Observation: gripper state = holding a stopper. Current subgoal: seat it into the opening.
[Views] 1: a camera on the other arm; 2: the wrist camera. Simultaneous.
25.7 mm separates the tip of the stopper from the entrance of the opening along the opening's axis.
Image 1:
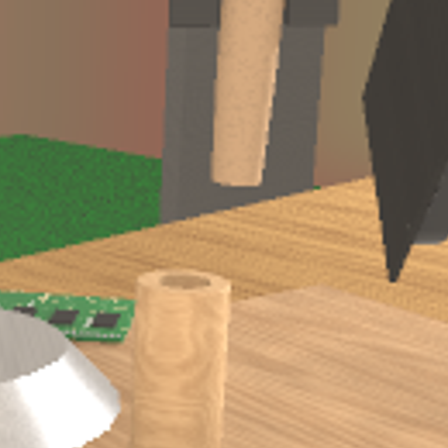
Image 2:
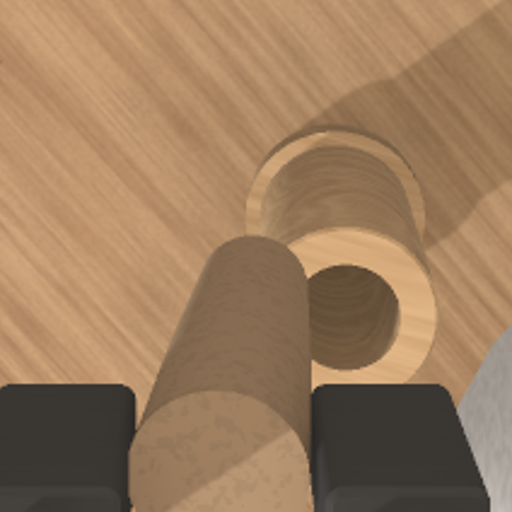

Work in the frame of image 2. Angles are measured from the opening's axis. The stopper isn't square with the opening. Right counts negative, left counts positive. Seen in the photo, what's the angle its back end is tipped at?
2°
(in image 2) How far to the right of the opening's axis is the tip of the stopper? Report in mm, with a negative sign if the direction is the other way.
-10
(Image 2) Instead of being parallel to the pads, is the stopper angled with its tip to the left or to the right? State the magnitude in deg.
4 deg right
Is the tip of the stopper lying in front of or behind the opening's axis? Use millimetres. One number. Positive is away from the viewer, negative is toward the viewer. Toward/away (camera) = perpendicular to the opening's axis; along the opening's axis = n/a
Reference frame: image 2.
-12
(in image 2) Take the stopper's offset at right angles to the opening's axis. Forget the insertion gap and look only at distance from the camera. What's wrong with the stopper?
Too close to the camera.
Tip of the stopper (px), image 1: (236, 181)
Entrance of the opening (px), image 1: (183, 281)
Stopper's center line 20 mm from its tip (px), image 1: (244, 87)
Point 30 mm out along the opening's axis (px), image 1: (189, 151)
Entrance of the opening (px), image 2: (345, 318)
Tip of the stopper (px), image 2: (253, 287)
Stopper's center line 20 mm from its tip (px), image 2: (239, 360)
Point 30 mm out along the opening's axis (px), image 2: (356, 417)
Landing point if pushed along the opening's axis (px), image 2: (259, 219)
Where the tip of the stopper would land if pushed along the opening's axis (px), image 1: (229, 296)
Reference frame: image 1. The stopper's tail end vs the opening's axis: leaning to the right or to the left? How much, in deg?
2 deg right
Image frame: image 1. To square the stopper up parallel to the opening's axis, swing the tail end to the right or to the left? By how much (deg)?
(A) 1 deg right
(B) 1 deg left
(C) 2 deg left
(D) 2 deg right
C
